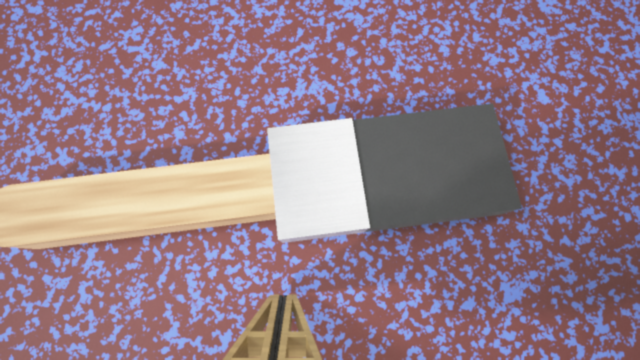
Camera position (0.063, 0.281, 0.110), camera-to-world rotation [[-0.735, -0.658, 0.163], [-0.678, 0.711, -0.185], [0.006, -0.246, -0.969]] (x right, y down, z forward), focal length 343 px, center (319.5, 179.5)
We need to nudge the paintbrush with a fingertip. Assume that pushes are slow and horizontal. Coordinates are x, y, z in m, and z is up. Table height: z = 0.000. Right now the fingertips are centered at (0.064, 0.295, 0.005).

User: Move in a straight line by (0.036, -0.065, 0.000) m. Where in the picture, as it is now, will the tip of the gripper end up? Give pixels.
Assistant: (340, 79)

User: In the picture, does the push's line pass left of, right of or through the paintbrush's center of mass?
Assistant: Right of it

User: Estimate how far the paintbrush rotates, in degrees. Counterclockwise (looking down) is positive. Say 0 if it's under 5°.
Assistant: 28

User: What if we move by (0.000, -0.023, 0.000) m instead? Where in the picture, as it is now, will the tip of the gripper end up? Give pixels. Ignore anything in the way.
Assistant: (335, 242)
